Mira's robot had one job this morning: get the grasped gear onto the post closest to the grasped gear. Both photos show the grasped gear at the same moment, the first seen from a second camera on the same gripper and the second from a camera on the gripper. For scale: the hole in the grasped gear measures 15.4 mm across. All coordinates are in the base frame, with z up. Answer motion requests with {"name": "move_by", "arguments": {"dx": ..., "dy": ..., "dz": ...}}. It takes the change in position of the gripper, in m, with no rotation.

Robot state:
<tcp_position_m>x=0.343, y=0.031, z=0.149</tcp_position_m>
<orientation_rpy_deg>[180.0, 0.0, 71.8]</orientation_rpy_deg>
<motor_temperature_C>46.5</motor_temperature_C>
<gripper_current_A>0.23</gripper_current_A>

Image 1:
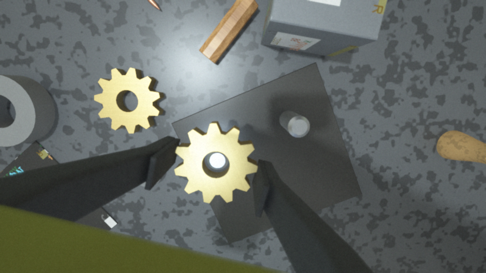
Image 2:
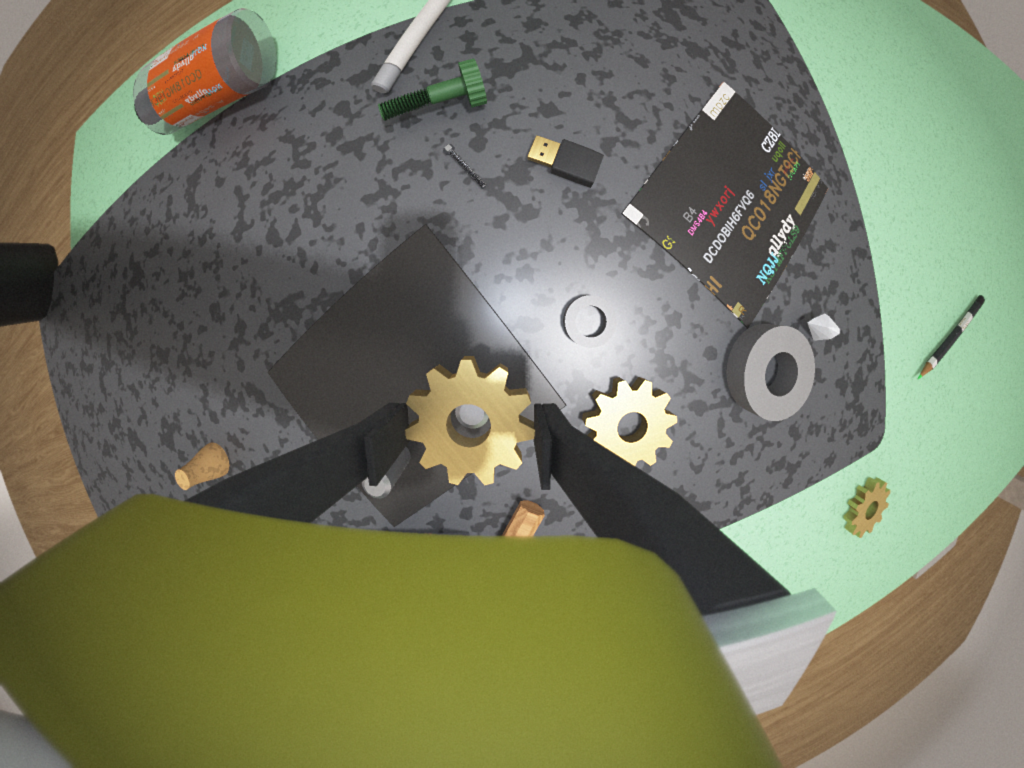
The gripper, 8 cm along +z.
{"name": "move_by", "arguments": {"dx": 0.000, "dy": 0.000, "dz": 0.080}}
